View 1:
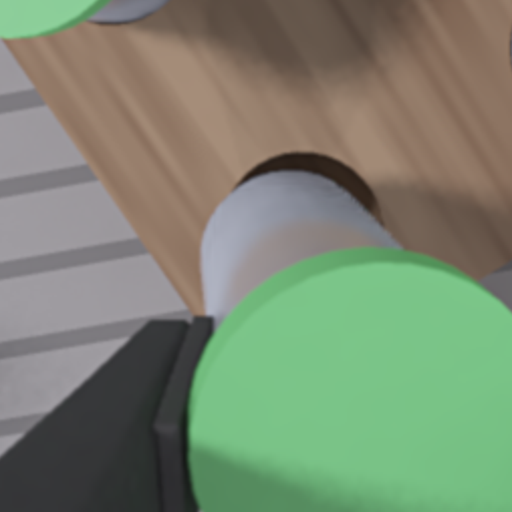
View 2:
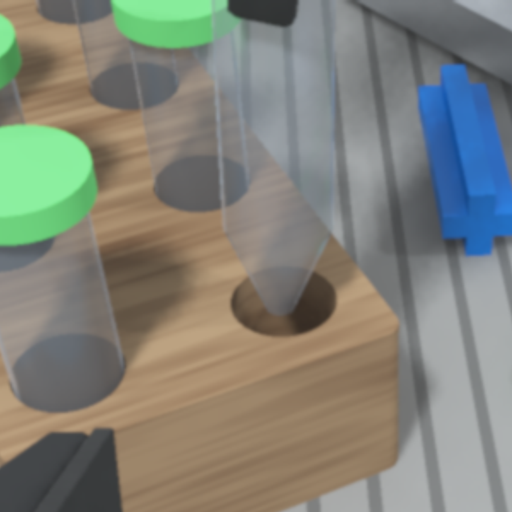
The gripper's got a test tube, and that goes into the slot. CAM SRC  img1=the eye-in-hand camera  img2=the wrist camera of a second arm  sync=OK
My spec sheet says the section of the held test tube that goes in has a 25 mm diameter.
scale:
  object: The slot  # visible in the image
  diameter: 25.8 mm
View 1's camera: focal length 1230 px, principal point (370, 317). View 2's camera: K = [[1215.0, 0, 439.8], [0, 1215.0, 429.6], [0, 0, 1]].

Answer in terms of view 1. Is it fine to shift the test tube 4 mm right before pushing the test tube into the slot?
No. Swing the test tube's back end 9° left, pivoting on its tip. Then make that move, and push it straight in.
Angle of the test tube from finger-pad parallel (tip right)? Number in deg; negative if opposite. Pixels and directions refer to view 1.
-9
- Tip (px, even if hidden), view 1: (276, 232)
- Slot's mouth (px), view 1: (302, 232)
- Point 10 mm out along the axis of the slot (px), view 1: (298, 242)
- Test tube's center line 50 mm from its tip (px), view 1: (311, 305)
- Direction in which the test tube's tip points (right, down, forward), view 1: [-0.16, -0.24, 0.96]
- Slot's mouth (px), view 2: (283, 300)
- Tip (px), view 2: (280, 308)
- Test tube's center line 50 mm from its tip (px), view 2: (275, 110)
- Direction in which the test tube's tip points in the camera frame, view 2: [-0.06, 0.78, 0.62]
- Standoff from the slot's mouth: 1 mm
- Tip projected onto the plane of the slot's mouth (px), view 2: (280, 311)
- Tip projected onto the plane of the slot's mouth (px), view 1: (277, 231)
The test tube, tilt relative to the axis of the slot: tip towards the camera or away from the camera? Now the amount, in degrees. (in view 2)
Towards, 9°
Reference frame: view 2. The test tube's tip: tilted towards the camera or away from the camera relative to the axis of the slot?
Towards
